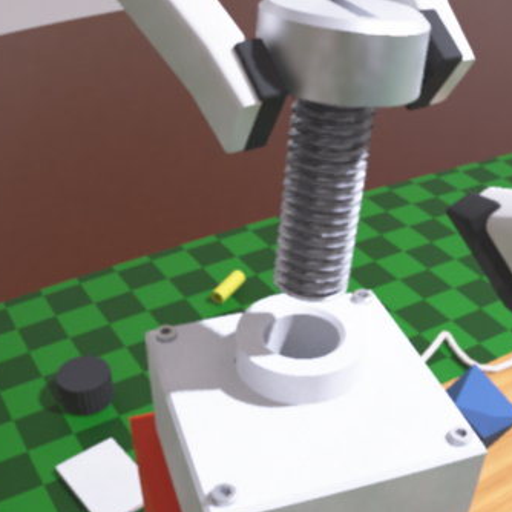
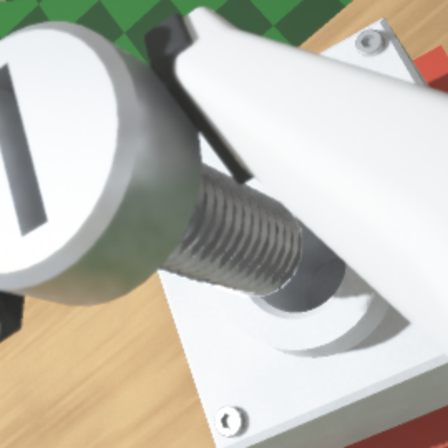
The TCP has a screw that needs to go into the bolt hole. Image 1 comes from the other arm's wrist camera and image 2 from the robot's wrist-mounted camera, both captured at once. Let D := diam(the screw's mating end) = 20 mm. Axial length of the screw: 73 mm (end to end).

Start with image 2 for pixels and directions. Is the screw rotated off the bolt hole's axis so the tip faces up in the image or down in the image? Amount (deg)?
up, 2 degrees
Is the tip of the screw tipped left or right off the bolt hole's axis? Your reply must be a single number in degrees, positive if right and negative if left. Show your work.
Tip at (258, 247)
50 mm back along its center line: (110, 186)
If it were straight, that would be at (131, 167)
The difference has a component of 23.1 px left
At about 5.78 px/mm, that's 23.1 / 5.78 = 4.0 mm
Its tail end leans asin(4.0 / 50) = 5° that way, so its tip points right
=> 5
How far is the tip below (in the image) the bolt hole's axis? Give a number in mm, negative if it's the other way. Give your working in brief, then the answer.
Tip at (258, 247), bolt hole at (293, 259)
Gap along the axis ≈ 14.9 mm
Pushed straight in, it lands at (286, 264)
Its miss has a component of 3.9 px down in the image
Scale that way ≈ 4.77 px/mm
Offset = 3.9 / 4.77 = 0.8 mm
=> 0.8
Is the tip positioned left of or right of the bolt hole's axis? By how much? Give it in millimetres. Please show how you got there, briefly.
Tip at (258, 247), bolt hole at (293, 259)
Gap along the axis ≈ 14.9 mm
Pushed straight in, it lands at (286, 264)
Its miss has a component of 7.9 px left
Scale that way ≈ 4.68 px/mm
Offset = 7.9 / 4.68 = 1.7 mm
=> left, 1.7 mm
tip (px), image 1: (310, 284)
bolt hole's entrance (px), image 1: (301, 331)
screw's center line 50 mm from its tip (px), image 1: (334, 100)
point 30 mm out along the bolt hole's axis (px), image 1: (305, 235)
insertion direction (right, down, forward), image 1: [0.01, 0.77, 0.64]
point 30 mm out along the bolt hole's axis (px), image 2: (234, 221)
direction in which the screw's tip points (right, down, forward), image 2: [0.60, 0.31, 0.74]
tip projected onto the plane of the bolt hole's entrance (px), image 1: (307, 329)
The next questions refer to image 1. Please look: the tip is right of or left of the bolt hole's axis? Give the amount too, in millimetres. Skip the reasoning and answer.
right, 1.6 mm
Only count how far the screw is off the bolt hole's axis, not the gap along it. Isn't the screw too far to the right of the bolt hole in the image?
Yes
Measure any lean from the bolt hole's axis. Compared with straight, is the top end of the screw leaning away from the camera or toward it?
Away
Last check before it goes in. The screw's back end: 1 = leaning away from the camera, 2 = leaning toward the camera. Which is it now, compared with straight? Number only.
1
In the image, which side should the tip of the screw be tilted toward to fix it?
Right
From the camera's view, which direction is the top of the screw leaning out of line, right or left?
Right
